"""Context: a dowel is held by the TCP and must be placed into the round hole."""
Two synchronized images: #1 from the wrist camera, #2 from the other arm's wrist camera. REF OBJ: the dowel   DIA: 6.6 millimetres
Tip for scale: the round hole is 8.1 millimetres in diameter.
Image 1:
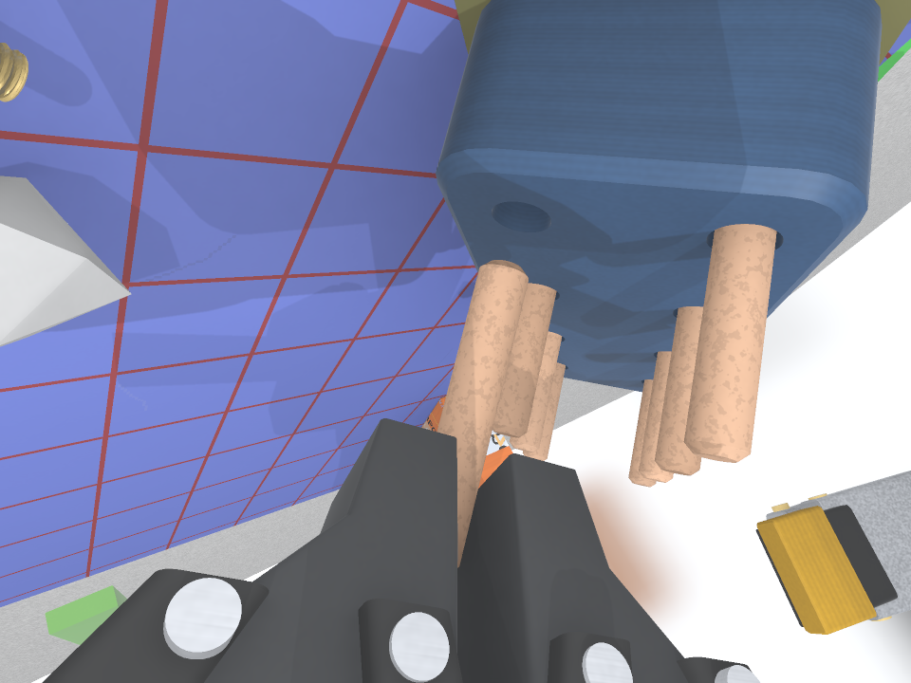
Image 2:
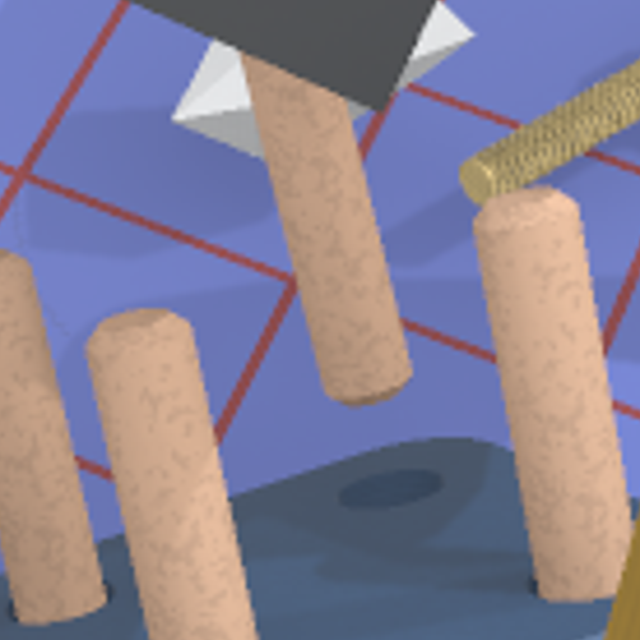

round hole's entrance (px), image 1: (521, 217)
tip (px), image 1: (505, 266)
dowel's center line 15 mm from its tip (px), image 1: (477, 377)
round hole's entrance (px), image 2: (390, 489)
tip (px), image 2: (371, 396)
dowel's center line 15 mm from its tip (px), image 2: (324, 204)
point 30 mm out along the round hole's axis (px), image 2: (314, 101)
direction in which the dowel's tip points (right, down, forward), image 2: [0.28, 0.93, 0.25]
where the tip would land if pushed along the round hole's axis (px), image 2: (389, 487)
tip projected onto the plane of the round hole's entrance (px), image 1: (517, 216)
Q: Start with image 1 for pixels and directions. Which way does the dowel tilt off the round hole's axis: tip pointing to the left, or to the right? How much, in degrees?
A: 1 deg right
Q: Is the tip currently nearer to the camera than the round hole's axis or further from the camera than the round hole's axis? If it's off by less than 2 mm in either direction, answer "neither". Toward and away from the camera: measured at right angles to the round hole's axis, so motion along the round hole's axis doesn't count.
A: neither
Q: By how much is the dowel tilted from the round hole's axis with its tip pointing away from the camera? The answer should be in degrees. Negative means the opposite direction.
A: -3
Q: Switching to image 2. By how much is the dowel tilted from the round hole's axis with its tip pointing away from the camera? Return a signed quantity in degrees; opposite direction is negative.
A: 0
